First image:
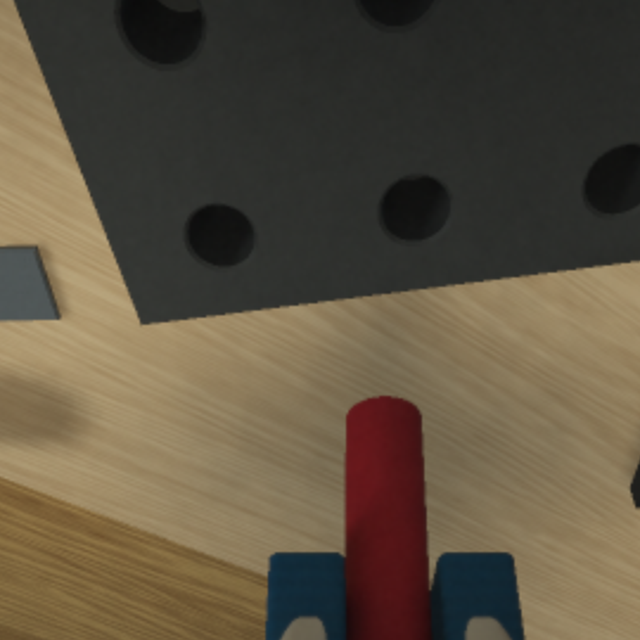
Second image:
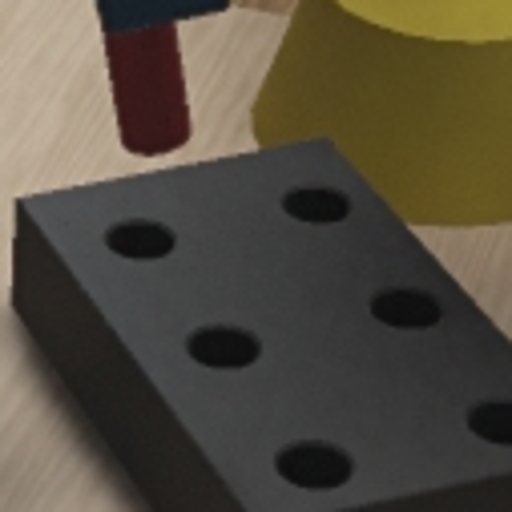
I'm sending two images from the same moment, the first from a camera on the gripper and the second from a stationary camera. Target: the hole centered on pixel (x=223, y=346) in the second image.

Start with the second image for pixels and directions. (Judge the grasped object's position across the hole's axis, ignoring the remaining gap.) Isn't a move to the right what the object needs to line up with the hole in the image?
Yes
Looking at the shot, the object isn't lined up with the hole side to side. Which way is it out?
Left
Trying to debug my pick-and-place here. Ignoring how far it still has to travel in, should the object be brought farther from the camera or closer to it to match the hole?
Closer
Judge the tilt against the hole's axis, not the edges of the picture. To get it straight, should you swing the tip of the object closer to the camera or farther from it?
closer
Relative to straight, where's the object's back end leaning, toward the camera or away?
It's leaning toward the camera.
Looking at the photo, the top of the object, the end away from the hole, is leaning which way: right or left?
left
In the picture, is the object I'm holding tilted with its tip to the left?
No
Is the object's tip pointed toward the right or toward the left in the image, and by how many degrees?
Toward the right, 11°
